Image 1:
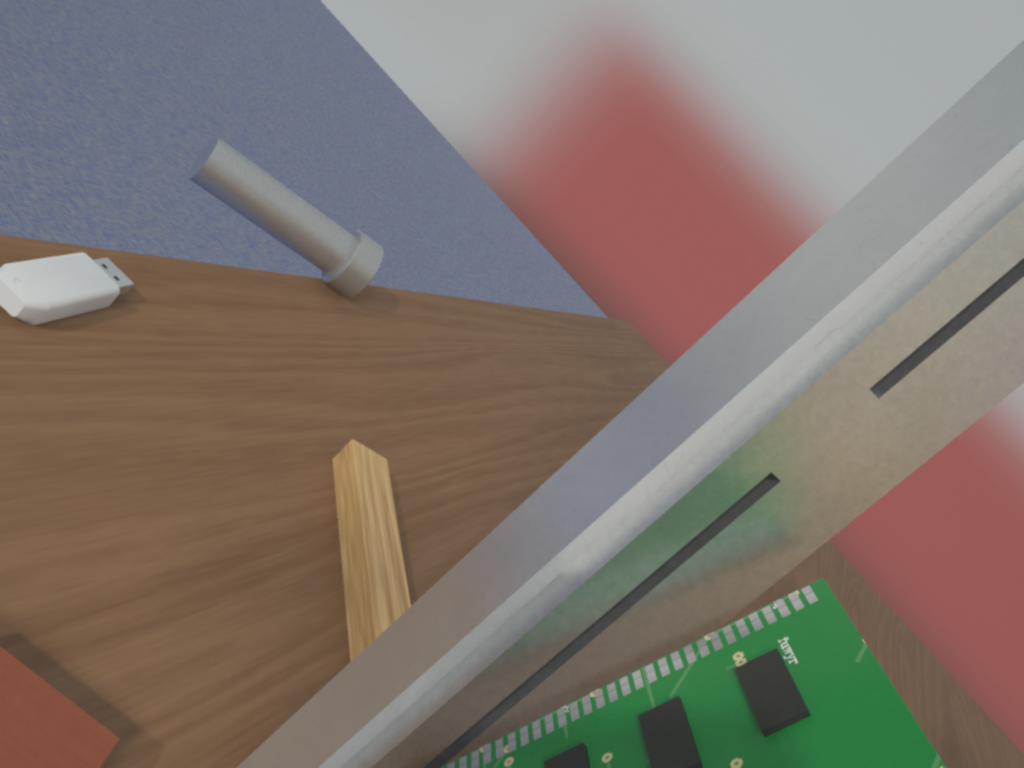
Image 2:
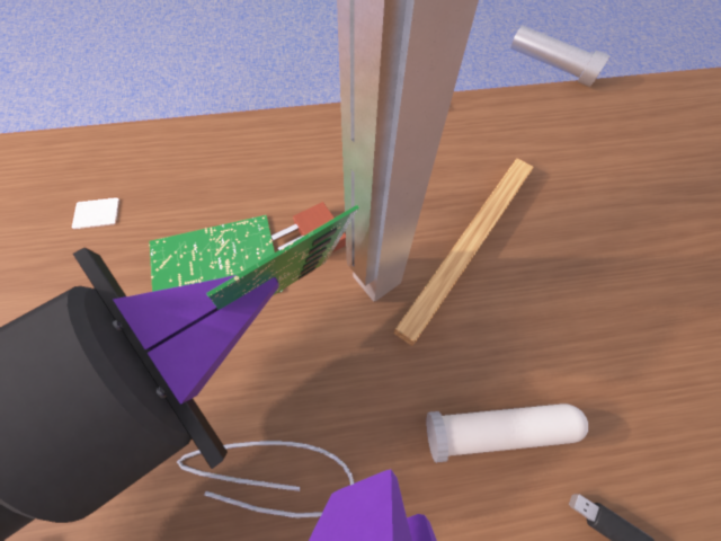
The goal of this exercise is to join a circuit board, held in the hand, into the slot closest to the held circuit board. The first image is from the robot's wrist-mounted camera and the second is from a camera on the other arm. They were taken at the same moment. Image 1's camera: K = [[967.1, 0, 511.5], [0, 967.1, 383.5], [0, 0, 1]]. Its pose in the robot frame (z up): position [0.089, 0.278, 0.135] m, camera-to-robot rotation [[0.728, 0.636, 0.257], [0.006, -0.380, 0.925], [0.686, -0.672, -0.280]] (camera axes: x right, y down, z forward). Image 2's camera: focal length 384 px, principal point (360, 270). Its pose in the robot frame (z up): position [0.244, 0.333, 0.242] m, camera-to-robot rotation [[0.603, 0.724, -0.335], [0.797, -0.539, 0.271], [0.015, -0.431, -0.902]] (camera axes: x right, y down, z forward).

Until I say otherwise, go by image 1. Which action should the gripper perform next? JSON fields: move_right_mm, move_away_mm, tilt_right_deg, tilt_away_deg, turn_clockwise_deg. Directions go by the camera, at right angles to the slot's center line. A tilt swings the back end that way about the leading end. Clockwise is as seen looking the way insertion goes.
{"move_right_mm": 1.9, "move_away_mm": -1.7, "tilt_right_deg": -3, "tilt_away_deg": 2, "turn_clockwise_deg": -17}
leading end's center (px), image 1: (534, 725)
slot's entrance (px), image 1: (545, 671)
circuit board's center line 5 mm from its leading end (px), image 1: (537, 749)
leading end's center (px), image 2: (338, 239)
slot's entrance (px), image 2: (352, 228)
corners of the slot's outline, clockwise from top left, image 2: (351, 172), (354, 175), (354, 266), (352, 263)
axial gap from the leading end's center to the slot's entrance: 9.5 mm
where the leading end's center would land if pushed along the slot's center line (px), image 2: (352, 230)
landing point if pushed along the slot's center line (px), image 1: (533, 680)

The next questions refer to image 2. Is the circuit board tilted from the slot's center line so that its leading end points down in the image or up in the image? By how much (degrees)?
down, 1.0°

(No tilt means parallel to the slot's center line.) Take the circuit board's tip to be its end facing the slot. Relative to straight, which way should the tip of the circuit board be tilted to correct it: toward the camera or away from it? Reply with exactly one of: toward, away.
toward

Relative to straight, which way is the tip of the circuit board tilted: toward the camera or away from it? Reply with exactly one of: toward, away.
away
